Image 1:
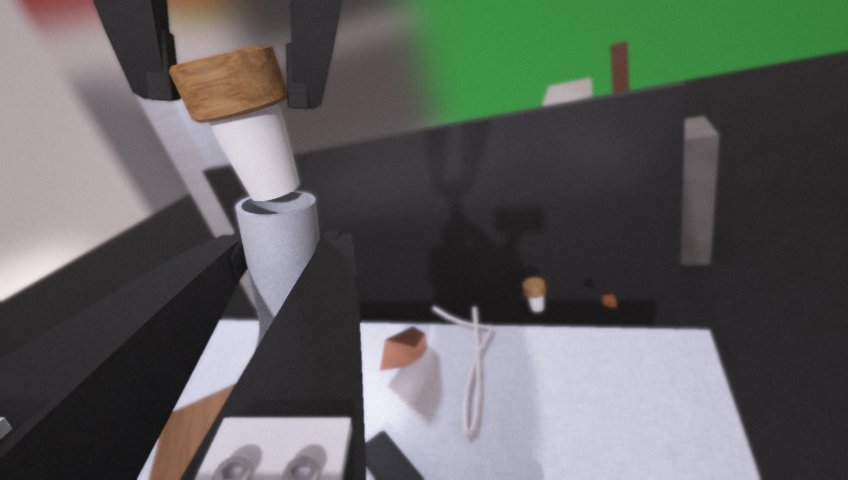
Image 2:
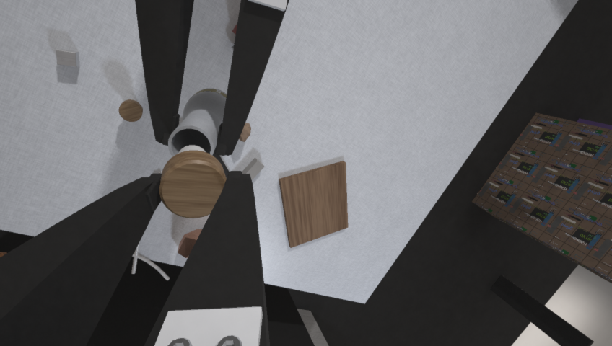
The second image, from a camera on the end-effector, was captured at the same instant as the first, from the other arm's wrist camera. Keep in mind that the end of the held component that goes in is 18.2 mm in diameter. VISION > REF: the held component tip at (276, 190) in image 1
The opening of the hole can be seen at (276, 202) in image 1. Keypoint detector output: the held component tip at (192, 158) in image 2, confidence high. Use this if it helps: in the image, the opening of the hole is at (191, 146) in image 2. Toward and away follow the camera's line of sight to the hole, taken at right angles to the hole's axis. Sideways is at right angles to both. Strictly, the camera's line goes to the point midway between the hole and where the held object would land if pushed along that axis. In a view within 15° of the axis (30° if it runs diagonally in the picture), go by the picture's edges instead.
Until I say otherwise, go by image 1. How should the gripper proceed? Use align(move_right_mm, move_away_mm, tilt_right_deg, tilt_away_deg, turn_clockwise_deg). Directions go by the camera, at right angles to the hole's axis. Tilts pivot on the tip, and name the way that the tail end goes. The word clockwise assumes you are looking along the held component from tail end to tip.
align(-0.4, -5.7, 12, -1, 0)
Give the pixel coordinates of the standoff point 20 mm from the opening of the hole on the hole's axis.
(264, 130)
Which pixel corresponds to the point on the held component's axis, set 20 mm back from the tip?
(248, 122)
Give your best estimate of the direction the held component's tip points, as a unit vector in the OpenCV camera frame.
[0.21, 0.86, 0.47]
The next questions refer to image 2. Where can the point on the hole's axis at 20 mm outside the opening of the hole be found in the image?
(181, 162)
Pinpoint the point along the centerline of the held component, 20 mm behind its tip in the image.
(193, 174)
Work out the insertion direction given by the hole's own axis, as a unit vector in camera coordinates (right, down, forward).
[-0.14, -0.41, 0.90]
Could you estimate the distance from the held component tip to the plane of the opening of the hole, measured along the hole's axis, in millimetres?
1.7 mm
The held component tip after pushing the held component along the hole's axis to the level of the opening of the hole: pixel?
(193, 157)
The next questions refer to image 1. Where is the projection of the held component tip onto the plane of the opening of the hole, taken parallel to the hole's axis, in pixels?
(276, 195)
